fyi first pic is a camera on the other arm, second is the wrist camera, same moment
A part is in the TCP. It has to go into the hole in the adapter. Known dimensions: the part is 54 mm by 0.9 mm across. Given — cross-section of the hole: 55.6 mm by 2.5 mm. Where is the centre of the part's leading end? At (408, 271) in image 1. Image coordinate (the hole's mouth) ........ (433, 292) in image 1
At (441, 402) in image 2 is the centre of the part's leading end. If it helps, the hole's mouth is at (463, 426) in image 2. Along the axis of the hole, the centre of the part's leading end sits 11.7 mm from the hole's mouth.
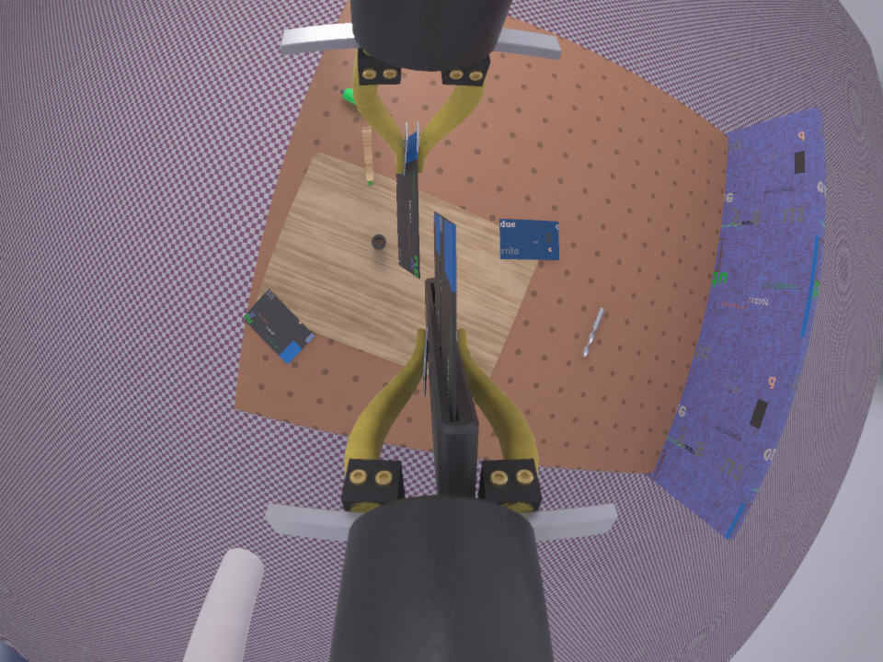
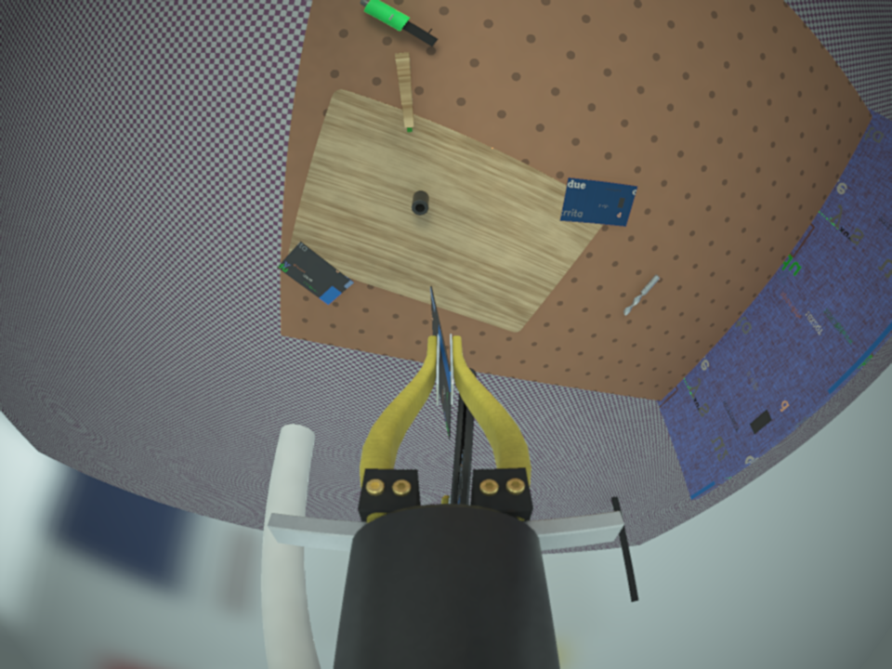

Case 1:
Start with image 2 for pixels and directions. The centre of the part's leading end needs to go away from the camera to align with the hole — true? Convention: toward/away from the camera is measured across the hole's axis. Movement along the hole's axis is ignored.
No
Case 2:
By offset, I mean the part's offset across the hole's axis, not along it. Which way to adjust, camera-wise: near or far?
Near.
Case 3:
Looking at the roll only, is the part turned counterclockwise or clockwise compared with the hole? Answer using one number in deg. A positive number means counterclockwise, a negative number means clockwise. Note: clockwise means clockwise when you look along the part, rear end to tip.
15.5
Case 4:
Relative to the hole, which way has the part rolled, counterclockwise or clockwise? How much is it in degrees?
Counterclockwise, 15.5°
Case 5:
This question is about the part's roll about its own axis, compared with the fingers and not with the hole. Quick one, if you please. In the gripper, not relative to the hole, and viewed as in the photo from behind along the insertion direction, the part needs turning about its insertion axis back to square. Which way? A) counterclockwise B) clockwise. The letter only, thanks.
B
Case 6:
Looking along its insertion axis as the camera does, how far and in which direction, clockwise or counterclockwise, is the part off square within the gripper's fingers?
It's 10.5° counterclockwise off square in the fingers.
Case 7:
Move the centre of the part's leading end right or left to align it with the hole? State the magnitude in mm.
Right, 15 mm
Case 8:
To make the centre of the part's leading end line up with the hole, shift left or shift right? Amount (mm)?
Right, 15 mm
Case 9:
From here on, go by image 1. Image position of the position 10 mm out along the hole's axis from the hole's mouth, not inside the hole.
(433, 276)
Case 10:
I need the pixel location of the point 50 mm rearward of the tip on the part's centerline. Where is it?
(406, 194)
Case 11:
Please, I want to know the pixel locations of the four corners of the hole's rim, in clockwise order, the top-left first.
(430, 282), (433, 282), (437, 303), (433, 303)
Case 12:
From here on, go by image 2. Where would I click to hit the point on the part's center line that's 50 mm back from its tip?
(441, 365)
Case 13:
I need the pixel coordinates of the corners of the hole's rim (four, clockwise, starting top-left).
(464, 389), (467, 390), (463, 465), (459, 464)
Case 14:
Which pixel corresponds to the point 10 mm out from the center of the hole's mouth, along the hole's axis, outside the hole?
(464, 420)
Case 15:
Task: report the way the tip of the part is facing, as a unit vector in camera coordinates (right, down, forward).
[0.00, 0.57, 0.82]
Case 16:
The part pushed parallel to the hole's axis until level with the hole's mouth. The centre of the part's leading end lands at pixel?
(442, 409)
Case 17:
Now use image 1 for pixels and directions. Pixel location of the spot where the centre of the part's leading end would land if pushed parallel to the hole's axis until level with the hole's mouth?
(408, 288)
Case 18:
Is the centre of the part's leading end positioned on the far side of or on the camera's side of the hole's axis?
Far side
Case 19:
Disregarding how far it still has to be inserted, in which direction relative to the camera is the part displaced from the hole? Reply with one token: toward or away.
away
